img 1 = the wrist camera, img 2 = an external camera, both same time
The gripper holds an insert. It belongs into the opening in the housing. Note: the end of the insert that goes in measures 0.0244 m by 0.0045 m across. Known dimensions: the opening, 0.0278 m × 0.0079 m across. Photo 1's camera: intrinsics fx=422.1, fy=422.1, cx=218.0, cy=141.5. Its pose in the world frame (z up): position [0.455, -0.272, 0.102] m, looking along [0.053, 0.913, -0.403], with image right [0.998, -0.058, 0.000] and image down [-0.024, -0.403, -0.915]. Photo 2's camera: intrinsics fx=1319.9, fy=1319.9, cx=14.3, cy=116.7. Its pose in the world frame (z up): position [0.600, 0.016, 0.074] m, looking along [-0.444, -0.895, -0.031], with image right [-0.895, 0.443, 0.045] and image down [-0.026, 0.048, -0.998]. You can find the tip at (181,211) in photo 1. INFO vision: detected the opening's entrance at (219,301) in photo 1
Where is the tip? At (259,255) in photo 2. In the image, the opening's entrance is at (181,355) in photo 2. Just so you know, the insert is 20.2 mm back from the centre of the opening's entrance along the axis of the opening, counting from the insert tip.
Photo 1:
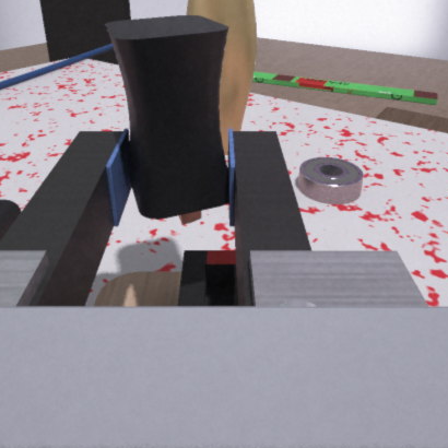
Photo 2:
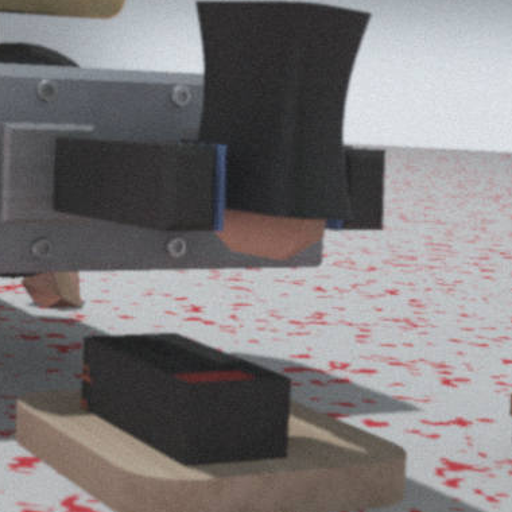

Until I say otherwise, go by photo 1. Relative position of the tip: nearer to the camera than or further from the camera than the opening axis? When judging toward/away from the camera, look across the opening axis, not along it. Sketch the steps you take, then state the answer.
Photo 1: tip at (181,211), opening at (219,301)
Photo 2: tip at (259,255), opening at (181,355)
Let g be the gap along the axis, d the offset away from photo 1's camera, and s the offset to the right in photo 1
s ≈ -9.3 mm
In photo 1 it looks 21.0 mm out along the axis: 0.71 g + 0.7 d + 0.04 s = 21.0
In photo 2 it looks 19.2 mm out along the axis: 0.98 g - 0.17 d - 0.11 s = 19.2
Solving: g = 20.3 mm, d = 10.0 mm
So: further

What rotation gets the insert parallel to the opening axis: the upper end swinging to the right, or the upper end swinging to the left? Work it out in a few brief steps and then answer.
Tip at (181,211)
30 mm back along its center line: (170,97)
If it were straight, that would be at (176,97)
The difference has a component of 6.3 px to the left
At about 4.49 px/mm, that's 6.3 / 4.49 = 1.4 mm
Its upper end leans asin(1.4 / 30) = 3° that way, so its tip points to the right
So: right

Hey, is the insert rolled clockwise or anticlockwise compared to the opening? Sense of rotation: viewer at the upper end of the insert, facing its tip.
anticlockwise

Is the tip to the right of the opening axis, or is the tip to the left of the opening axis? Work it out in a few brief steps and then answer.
Tip at (181,211), opening at (219,301)
Gap along the axis ≈ 20.2 mm
Pushed straight in, it lands at (183,275)
Its miss has a component of 35.6 px to the left
Scale that way ≈ 3.84 px/mm
Offset = 35.6 / 3.84 = 9.3 mm
So: left

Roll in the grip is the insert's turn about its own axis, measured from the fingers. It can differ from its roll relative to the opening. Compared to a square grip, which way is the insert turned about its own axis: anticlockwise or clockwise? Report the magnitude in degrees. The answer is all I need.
anticlockwise, 18°
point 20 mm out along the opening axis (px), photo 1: (220,235)
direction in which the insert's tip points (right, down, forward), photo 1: [0.05, 0.92, 0.40]
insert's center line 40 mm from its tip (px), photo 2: (279,39)
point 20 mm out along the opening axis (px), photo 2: (186,249)
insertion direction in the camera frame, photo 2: [-0.05, 1.00, 0.03]
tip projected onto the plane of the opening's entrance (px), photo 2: (253,363)

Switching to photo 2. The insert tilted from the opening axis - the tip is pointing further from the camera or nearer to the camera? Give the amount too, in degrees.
nearer, 1°

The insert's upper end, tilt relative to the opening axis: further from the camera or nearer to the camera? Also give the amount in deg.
further, 1°
